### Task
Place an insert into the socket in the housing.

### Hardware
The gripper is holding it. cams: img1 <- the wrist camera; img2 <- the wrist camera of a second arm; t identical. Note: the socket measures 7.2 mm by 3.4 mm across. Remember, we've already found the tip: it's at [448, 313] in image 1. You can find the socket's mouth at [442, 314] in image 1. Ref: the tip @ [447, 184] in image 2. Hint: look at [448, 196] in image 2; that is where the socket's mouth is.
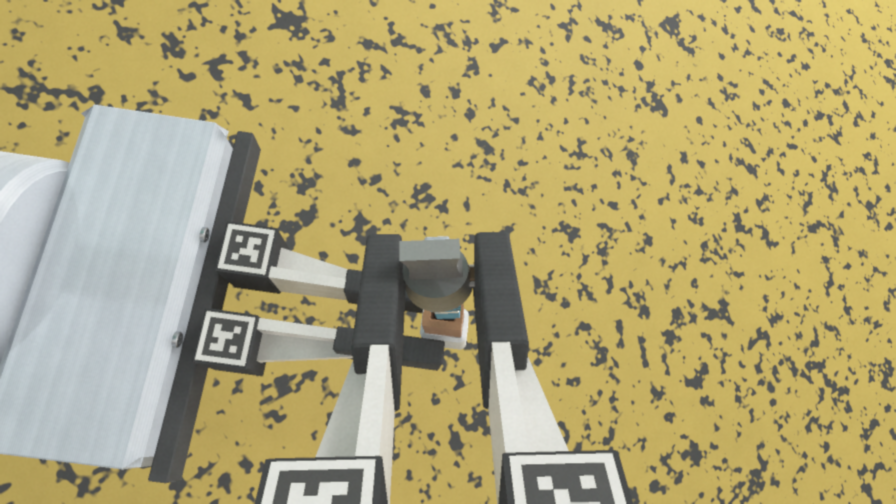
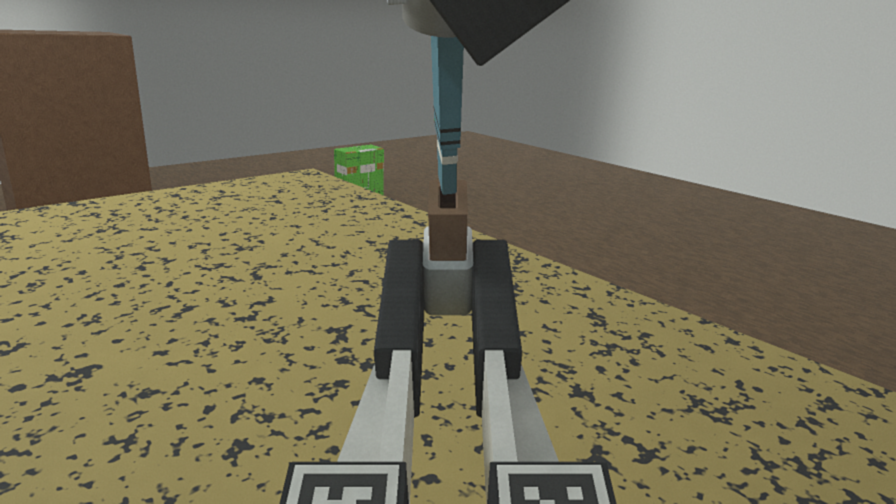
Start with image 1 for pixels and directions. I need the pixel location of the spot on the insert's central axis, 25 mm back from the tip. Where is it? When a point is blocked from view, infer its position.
[442, 293]
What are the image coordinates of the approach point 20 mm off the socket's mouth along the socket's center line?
[440, 299]
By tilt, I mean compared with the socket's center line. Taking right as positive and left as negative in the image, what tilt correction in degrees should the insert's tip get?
-2.0°
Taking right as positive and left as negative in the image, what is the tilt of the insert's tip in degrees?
2.0°
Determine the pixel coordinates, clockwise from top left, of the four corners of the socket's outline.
[431, 308], [455, 310], [453, 321], [430, 318]
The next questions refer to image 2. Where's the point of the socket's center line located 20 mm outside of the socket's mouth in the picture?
[448, 112]
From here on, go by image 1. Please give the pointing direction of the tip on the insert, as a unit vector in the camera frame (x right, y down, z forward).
[0.06, 0.31, 0.95]
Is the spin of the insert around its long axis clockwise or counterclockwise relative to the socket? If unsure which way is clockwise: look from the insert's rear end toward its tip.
Counterclockwise
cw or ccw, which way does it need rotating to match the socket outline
cw
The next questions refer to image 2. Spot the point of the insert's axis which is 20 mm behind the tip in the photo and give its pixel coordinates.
[446, 99]
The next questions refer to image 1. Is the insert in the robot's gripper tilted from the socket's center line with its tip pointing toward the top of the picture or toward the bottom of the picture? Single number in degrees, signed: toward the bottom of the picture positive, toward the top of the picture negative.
0.4
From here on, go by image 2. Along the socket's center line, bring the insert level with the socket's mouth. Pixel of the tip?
[447, 191]
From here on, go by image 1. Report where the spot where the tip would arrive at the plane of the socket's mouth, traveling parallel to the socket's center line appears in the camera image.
[448, 315]
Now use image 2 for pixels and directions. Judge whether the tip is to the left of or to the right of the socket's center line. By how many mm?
Left, 0.1 mm
